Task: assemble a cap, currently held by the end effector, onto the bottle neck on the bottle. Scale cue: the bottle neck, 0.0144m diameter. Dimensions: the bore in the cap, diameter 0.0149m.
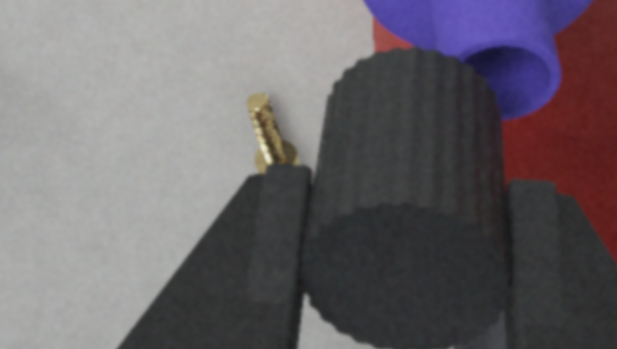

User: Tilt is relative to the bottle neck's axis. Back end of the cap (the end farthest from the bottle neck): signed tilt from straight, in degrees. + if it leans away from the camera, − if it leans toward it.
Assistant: -9°
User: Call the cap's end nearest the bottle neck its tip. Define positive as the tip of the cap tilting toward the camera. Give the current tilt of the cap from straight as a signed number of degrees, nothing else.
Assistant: -9
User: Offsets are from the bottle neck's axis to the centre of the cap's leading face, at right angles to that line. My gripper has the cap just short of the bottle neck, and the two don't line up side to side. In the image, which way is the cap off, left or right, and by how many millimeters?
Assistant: Left, 10.8 mm
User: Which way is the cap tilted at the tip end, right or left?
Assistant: Right
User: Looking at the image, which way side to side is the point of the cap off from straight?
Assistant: Right
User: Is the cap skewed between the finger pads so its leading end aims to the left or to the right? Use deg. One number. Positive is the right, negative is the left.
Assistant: 0
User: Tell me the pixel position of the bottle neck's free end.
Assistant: (500, 81)
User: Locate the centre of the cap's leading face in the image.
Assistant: (412, 118)
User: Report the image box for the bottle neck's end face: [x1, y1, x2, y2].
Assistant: [440, 37, 561, 122]
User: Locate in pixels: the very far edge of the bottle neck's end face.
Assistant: (504, 121)
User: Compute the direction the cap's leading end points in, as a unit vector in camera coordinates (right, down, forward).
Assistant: [0.13, -0.50, 0.85]
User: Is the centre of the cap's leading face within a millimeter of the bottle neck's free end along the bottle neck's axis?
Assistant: No
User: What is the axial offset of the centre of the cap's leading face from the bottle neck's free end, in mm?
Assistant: 6.2 mm
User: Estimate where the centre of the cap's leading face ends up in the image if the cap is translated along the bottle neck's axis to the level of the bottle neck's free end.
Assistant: (409, 79)
